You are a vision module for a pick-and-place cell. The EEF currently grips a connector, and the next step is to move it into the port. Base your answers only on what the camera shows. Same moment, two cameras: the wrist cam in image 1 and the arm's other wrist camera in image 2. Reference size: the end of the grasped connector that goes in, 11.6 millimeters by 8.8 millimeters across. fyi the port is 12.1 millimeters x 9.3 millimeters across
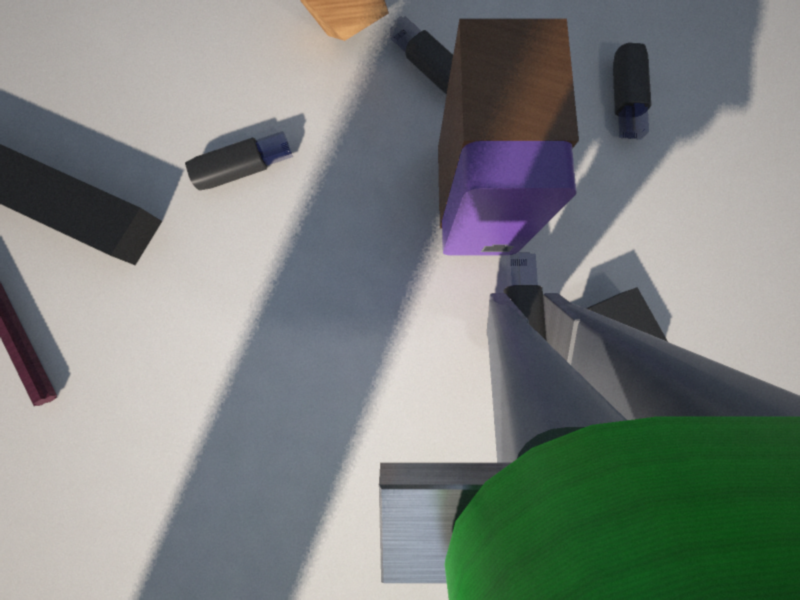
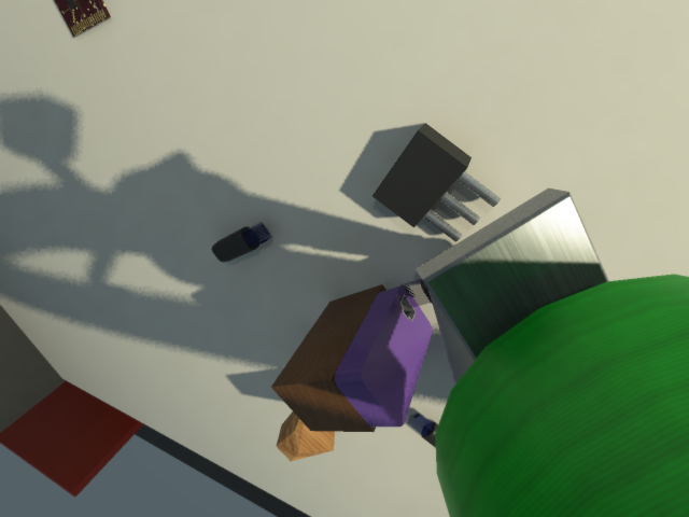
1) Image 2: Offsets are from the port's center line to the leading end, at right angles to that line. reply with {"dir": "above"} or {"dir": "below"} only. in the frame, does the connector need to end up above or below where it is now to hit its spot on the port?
{"dir": "below"}

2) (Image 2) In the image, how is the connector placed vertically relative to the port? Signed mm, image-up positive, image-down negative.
+6.5 mm

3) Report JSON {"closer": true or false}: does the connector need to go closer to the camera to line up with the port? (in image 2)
{"closer": false}
